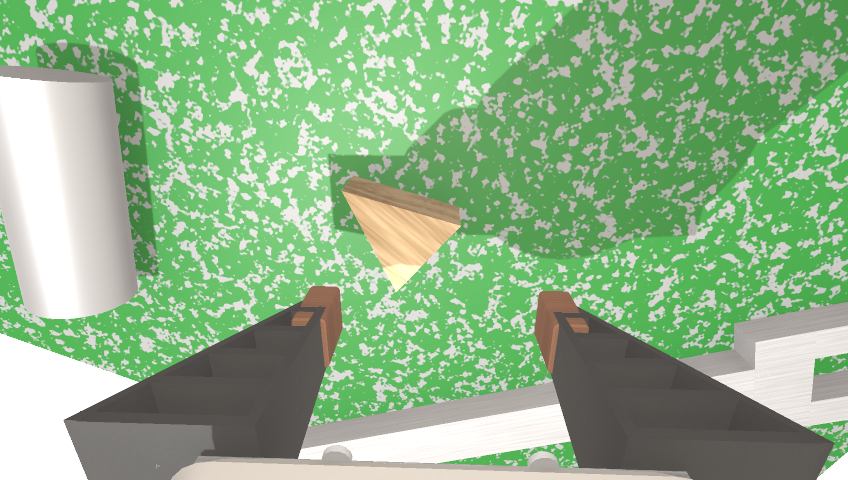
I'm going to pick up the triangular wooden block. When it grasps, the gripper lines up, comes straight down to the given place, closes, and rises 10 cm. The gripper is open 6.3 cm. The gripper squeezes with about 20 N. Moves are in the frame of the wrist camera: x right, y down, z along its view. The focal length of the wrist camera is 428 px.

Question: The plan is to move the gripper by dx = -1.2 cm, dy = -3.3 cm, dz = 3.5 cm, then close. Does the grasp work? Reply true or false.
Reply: true

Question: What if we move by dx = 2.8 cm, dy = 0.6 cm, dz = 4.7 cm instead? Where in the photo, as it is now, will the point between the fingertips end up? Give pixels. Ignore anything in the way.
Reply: (499, 306)
